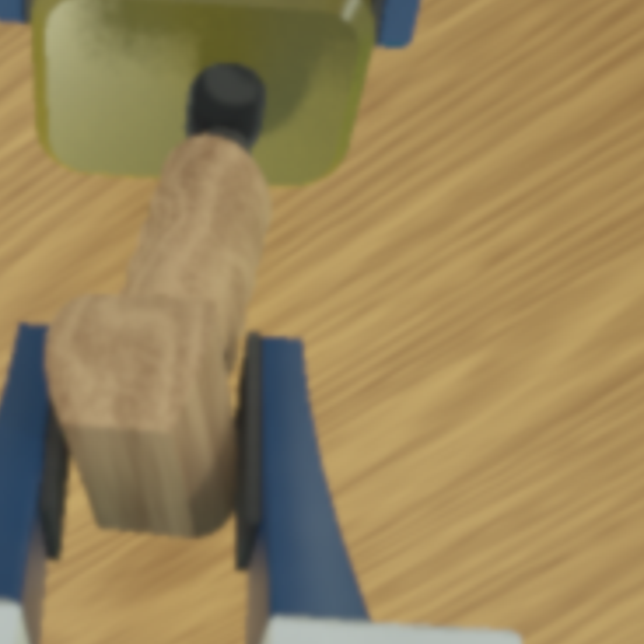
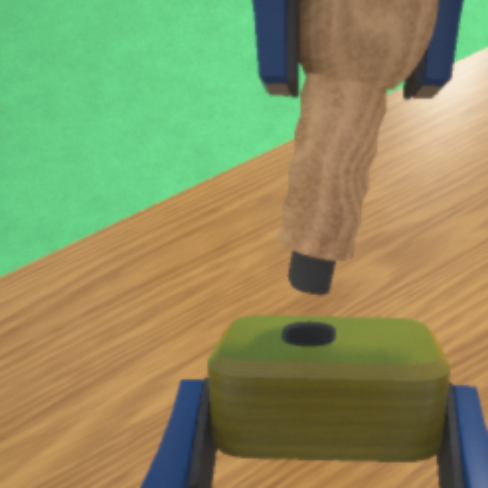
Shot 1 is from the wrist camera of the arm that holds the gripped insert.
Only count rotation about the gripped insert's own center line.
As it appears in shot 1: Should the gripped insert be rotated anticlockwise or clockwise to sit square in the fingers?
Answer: clockwise
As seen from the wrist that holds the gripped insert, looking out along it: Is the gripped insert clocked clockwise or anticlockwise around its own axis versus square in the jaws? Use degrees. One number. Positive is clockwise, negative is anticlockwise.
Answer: -11
